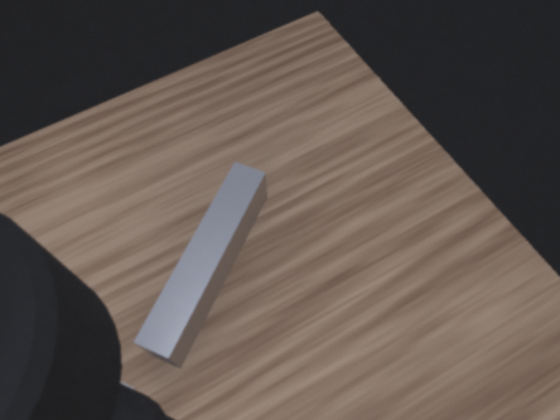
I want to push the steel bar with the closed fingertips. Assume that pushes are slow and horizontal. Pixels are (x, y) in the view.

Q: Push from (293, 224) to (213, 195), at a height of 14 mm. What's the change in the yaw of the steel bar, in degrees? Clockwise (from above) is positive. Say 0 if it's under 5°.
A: -30
